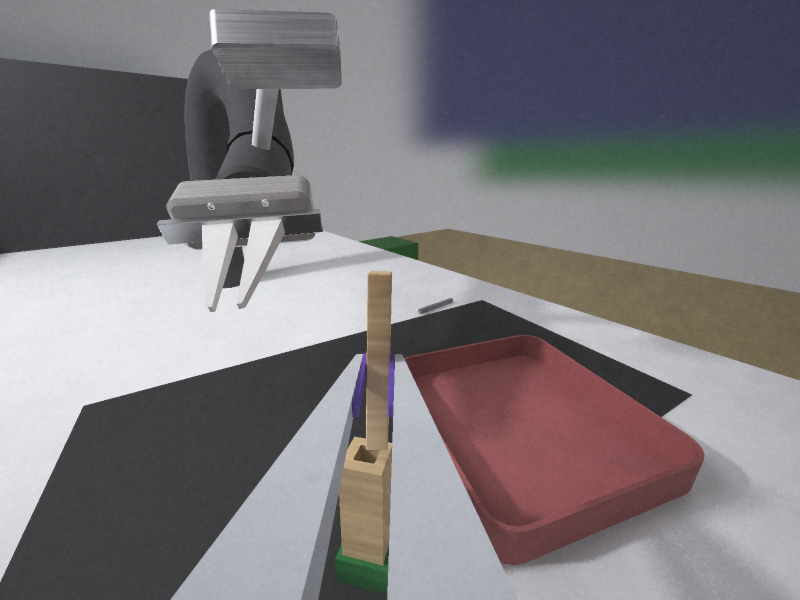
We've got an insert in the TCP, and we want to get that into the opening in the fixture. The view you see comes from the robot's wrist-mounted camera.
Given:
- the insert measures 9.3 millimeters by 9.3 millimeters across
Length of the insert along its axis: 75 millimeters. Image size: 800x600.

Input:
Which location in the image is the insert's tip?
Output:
(377, 444)
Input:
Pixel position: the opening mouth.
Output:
(367, 453)
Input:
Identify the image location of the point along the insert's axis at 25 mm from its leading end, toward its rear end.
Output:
(378, 390)
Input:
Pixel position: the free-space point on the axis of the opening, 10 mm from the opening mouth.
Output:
(366, 434)
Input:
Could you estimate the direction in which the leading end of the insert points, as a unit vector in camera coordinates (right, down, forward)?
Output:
[-0.03, 0.98, 0.18]
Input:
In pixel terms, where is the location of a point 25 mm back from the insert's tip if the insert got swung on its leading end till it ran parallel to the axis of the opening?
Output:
(376, 393)
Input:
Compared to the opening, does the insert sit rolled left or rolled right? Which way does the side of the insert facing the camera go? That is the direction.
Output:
Right
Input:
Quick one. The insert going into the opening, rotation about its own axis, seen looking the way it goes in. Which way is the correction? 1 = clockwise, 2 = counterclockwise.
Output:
1
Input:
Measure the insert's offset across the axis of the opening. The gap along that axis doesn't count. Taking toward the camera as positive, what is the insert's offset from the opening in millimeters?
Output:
3 mm
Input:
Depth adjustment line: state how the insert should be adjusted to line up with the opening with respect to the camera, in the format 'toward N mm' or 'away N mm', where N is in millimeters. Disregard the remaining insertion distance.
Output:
away 3 mm
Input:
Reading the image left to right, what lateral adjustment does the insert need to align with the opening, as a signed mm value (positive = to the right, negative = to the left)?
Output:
-4 mm
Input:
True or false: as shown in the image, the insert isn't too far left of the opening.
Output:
True
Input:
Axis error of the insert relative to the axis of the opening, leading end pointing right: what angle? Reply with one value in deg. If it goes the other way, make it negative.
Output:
-1.6
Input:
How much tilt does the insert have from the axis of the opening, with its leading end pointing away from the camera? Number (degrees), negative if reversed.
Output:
-5.0
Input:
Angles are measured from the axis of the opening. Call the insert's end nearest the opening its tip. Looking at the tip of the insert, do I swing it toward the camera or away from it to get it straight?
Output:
Away
